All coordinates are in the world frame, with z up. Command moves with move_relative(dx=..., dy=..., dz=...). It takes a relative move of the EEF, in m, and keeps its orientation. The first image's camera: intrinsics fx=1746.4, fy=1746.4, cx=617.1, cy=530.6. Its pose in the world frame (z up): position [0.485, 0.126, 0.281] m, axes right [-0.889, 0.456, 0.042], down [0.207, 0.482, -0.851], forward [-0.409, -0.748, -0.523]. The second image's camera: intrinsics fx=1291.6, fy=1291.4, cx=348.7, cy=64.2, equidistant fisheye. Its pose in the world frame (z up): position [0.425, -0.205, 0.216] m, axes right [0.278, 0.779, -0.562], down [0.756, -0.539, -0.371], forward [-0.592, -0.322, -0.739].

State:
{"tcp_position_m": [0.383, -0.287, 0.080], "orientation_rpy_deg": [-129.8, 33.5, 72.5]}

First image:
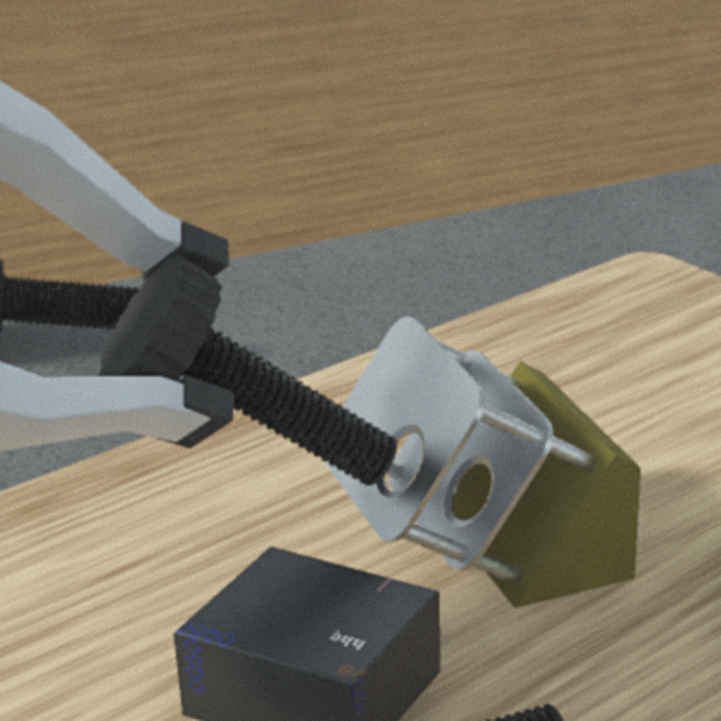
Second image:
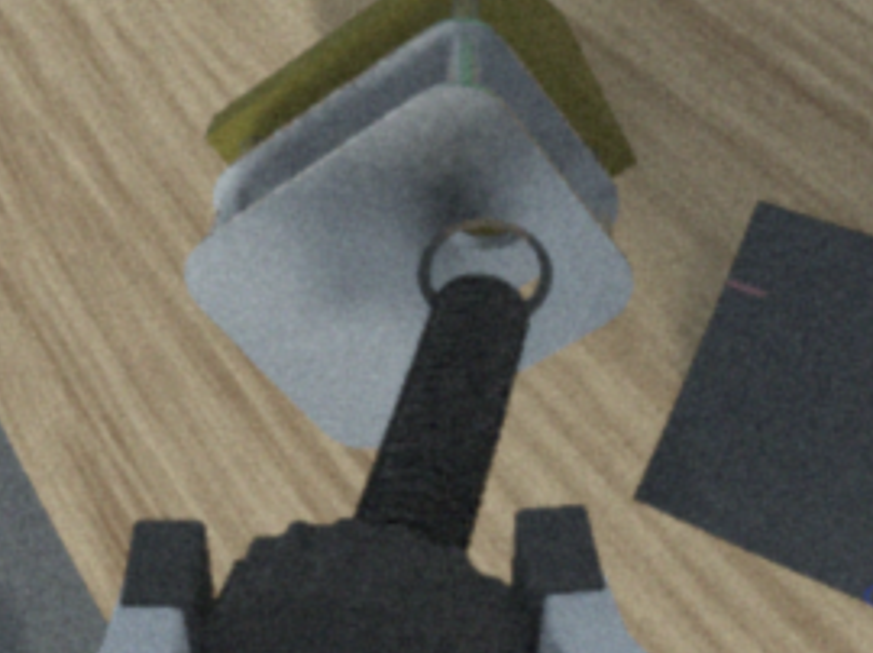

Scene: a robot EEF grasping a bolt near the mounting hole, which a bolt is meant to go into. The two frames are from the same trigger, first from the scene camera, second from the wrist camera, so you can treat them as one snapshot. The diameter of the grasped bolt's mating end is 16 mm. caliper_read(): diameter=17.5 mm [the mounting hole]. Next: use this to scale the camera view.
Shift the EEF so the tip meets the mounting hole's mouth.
move_relative(dx=-0.004, dy=0.003, dz=0.001)
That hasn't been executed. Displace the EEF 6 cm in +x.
move_relative(dx=0.060, dy=0.000, dz=0.000)
